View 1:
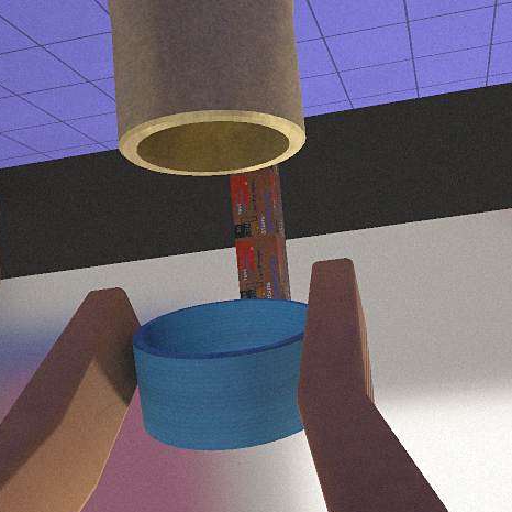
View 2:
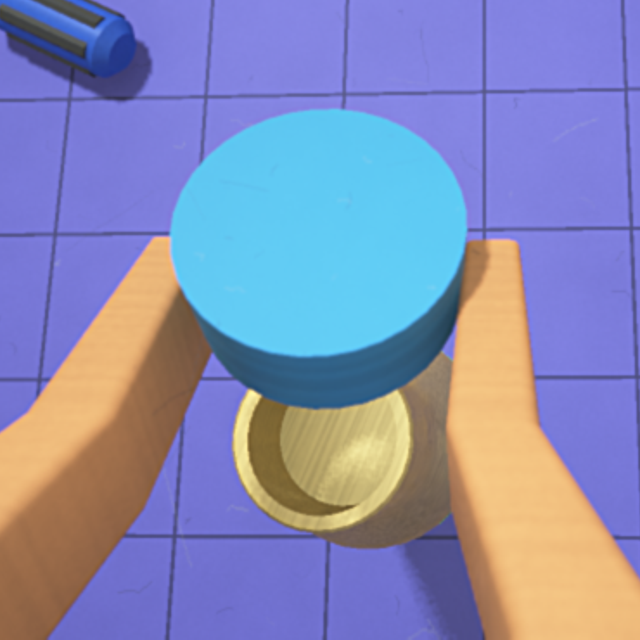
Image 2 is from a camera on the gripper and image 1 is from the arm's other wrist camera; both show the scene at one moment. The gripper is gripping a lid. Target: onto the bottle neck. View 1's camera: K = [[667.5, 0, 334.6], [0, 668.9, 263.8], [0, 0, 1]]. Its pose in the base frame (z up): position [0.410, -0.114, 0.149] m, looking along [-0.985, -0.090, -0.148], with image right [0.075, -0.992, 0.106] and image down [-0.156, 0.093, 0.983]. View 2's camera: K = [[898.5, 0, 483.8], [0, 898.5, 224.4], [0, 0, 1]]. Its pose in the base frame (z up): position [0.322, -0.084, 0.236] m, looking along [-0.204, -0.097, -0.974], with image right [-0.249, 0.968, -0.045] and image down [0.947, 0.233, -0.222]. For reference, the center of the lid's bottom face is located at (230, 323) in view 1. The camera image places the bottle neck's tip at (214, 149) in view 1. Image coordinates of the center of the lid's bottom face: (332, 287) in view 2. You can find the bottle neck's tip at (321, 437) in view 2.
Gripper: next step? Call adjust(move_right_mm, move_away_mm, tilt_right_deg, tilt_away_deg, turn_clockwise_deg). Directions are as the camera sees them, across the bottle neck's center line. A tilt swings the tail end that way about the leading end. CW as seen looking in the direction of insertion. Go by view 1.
adjust(-0.1, -16.5, -1, -21, 0)
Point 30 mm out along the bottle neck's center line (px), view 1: (234, 391)
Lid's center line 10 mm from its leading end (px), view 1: (236, 388)
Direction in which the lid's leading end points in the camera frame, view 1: [-0.07, -0.98, -0.21]
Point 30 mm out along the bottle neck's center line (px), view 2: (250, 440)
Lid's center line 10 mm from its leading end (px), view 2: (323, 237)
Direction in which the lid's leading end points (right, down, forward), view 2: [-0.05, 0.54, 0.84]
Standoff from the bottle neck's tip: 21 mm
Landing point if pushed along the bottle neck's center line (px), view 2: (366, 311)
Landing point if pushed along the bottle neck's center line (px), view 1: (218, 185)

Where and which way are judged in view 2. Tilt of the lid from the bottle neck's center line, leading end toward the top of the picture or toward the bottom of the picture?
Down

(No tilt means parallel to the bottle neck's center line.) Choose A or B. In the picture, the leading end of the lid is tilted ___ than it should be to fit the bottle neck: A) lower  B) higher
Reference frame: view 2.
A

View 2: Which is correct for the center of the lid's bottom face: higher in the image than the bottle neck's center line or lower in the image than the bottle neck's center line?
Higher
